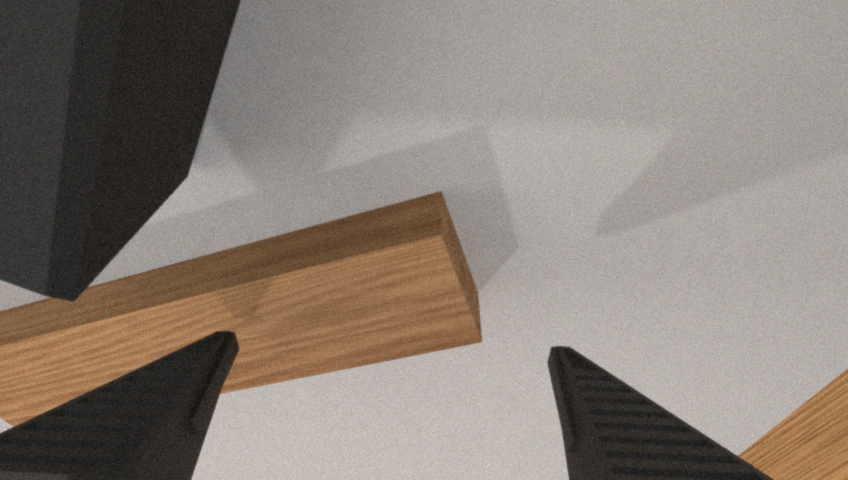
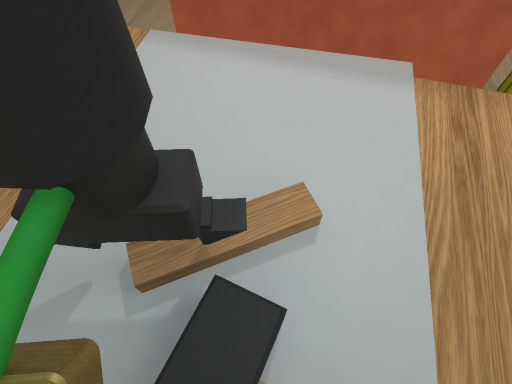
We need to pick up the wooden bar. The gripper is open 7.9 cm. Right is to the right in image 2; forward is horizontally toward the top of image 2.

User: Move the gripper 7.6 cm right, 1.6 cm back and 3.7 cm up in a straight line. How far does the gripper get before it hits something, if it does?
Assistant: All the way
